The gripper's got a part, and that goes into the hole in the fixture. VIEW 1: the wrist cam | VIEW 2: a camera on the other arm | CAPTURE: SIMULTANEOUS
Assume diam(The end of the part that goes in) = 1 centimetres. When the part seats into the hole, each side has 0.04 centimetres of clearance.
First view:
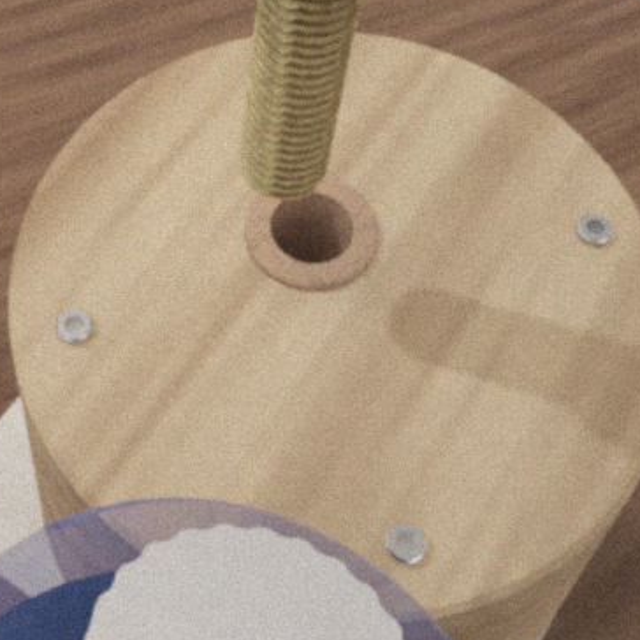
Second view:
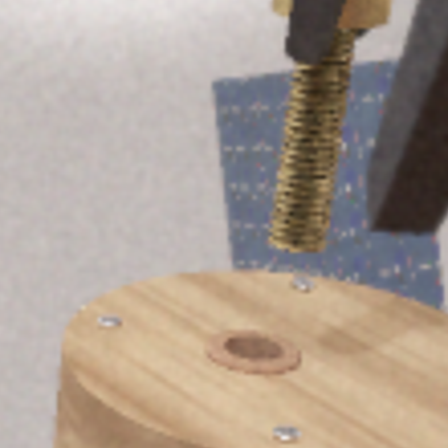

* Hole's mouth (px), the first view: (311, 227)
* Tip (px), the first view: (282, 165)
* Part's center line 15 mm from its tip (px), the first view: (295, 82)
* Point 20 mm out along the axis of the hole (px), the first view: (325, 134)
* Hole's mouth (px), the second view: (254, 347)
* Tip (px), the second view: (297, 244)
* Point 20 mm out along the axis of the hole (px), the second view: (267, 242)
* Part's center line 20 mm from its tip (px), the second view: (313, 130)
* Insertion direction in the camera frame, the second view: [-0.06, 0.92, 0.38]
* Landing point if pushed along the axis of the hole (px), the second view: (280, 366)
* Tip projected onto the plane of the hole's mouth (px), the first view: (271, 270)
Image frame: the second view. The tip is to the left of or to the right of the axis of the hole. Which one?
Right
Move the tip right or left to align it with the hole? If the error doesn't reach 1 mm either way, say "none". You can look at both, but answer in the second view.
Left
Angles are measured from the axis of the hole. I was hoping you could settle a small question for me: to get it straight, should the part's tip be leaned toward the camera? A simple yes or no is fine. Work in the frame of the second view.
No
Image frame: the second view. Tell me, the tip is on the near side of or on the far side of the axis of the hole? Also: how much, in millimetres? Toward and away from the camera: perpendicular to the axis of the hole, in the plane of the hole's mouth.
7 mm to the near side
